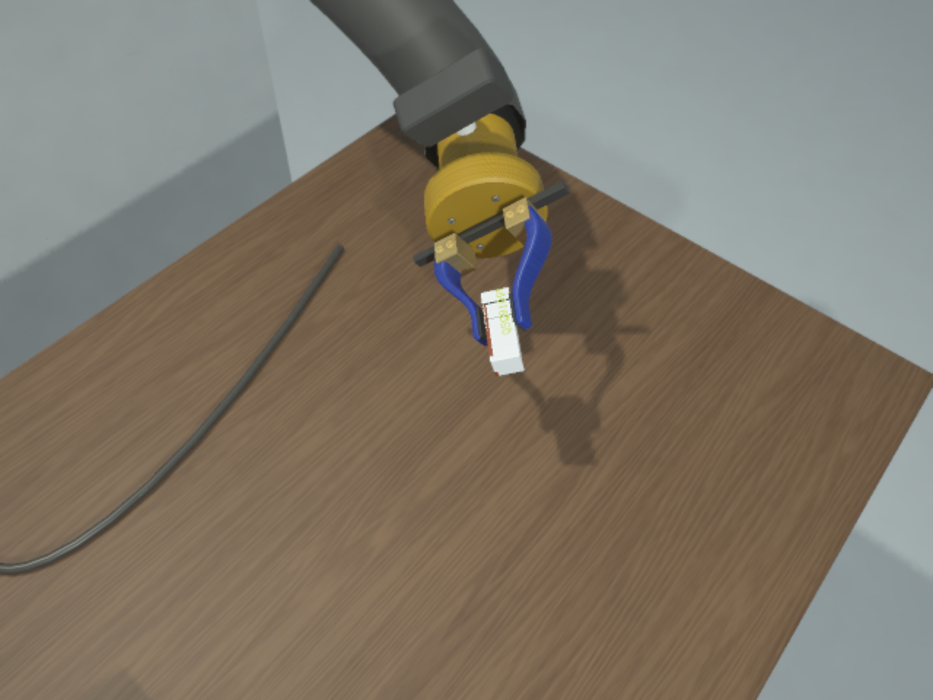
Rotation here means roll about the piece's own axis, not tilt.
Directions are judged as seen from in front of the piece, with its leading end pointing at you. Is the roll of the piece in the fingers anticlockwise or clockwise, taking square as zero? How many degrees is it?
Clockwise, 21 deg

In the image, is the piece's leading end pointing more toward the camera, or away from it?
Toward

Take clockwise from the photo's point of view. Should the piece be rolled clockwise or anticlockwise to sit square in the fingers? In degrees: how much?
Anticlockwise, 21 deg

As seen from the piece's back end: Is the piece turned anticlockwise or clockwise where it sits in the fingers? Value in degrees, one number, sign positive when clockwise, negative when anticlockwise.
-21

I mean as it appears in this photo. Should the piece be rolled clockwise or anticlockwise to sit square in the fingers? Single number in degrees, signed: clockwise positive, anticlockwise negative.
-21
